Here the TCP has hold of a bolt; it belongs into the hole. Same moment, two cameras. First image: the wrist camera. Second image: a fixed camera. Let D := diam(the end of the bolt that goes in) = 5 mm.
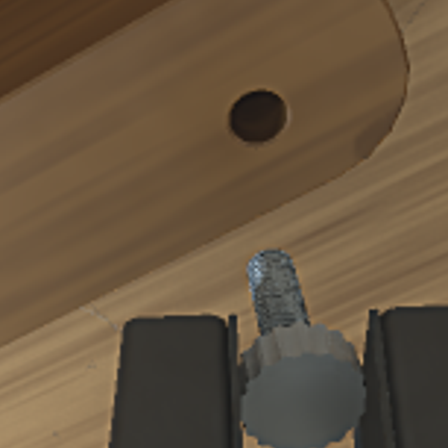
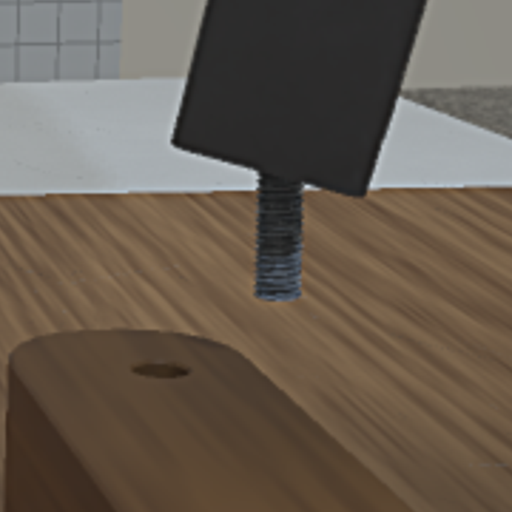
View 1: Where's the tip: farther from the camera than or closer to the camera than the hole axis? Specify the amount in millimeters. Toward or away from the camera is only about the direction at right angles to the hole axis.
farther, 11.5 mm
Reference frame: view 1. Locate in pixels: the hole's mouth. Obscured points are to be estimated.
(258, 118)
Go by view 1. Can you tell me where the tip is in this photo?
(270, 267)
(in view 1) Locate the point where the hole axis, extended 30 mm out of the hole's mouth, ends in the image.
(303, 300)
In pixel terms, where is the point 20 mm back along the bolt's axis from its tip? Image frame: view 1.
(300, 391)
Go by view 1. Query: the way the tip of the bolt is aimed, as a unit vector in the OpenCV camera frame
[-0.06, -0.70, 0.72]
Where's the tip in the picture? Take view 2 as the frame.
(277, 296)
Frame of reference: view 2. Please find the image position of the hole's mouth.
(160, 368)
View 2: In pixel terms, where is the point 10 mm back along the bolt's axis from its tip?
(279, 202)
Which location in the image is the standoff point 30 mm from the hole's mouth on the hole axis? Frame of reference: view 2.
(173, 90)
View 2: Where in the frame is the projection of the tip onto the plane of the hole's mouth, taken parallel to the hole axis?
(272, 379)
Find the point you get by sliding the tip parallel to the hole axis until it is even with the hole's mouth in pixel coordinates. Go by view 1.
(258, 217)
